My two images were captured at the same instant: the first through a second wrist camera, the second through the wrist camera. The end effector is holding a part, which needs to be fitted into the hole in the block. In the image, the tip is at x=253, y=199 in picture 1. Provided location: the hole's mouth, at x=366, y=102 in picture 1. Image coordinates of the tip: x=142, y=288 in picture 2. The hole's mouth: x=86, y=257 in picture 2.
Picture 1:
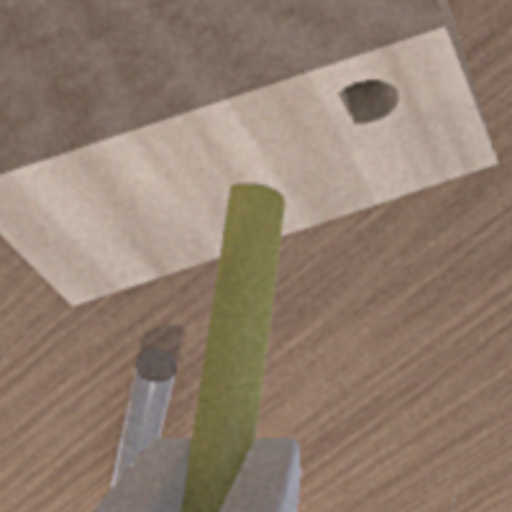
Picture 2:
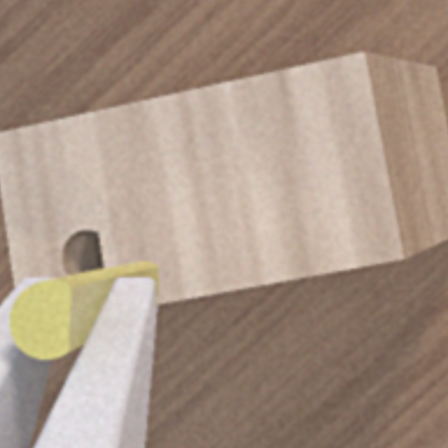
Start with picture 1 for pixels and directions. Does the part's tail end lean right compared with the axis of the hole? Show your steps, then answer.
Tip at x=253, y=199
30 mm back along its center line: x=222, y=417
If it were straight, that would be at x=287, y=401
The difference has a component of 69.1 px left
At about 8.77 px/mm, that's 69.1 / 8.77 = 7.9 mm
Its tail end leans asin(7.9 / 30) = 15° that way, so its tip points right
=> No
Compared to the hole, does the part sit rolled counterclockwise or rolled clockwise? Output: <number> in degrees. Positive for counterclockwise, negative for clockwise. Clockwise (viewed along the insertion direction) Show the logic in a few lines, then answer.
Across its tip, its midline runs from x=227, y=199 to x=278, y=199
Matched to the hole, that would run from x=229, y=201 to x=277, y=197
So it's rolled about 11° clockwise
=> -11
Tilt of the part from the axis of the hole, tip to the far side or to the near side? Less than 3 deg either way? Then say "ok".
Near side
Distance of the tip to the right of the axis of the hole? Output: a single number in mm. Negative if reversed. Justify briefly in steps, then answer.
Tip at x=253, y=199, hole at x=366, y=102
Gap along the axis ≈ 14.6 mm
Pushed straight in, it lands at x=238, y=114
Its miss has a component of 127.1 px left
Scale that way ≈ 7.35 px/mm
Offset = 127.1 / 7.35 = 17.3 mm
=> -17.3
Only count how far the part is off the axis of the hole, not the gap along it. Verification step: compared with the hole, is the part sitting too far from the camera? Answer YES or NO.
NO
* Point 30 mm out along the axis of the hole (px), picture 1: x=409, y=278
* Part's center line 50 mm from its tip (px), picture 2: x=68, y=312
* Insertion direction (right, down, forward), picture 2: [0.23, 0.09, 0.97]
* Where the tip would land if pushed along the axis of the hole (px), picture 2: x=181, y=277
